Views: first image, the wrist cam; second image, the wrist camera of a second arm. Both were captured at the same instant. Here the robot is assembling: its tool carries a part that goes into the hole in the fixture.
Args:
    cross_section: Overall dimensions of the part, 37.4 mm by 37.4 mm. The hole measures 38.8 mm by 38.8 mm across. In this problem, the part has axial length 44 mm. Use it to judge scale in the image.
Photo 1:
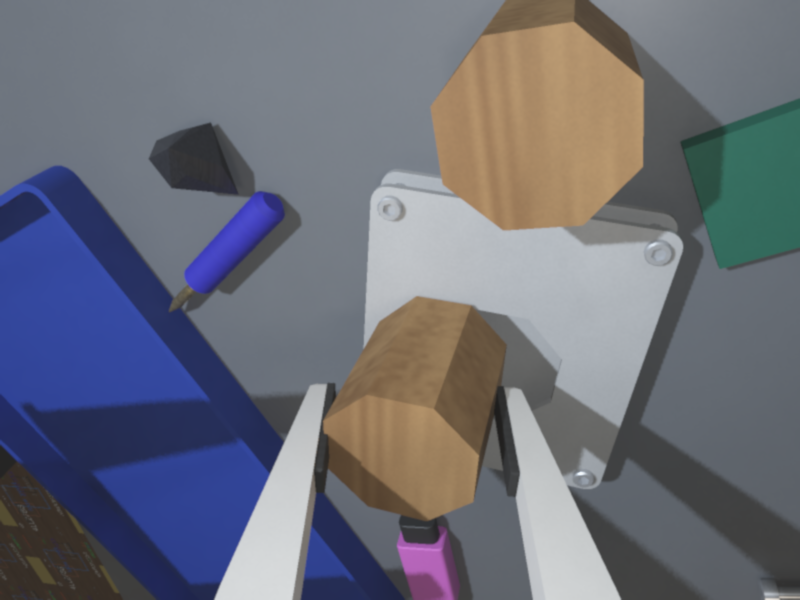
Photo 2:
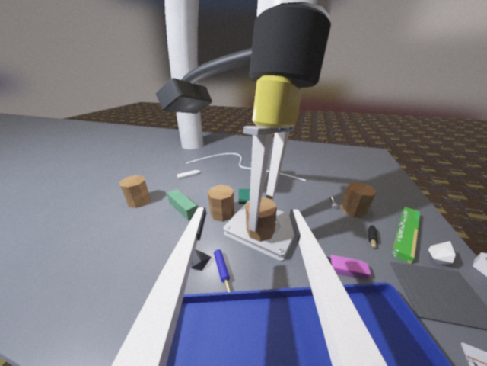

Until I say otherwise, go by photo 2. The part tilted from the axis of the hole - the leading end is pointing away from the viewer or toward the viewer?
away

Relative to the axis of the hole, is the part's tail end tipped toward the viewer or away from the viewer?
toward

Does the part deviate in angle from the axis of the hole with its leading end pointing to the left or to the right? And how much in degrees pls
1 degree right

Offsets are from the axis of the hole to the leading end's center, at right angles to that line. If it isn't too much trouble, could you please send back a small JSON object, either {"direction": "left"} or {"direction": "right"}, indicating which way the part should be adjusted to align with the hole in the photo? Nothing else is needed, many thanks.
{"direction": "right"}

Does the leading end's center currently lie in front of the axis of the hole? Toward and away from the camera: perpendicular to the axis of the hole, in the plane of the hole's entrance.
yes

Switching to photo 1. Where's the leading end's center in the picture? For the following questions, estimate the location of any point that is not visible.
[440, 354]

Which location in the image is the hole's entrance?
[489, 368]

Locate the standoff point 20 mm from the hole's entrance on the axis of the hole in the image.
[480, 414]

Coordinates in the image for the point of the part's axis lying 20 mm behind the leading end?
[423, 397]

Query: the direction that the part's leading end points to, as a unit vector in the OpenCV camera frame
[0.28, -0.51, 0.81]

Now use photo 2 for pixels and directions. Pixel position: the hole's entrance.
[266, 225]

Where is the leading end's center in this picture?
[260, 230]

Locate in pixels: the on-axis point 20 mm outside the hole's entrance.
[267, 214]

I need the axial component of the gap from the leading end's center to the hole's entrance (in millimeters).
1.1

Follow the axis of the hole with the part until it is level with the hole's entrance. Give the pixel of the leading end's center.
[260, 230]

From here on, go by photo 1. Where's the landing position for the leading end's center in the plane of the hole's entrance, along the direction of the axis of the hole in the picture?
[440, 352]

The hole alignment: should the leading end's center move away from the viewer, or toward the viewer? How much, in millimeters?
1.4 mm away
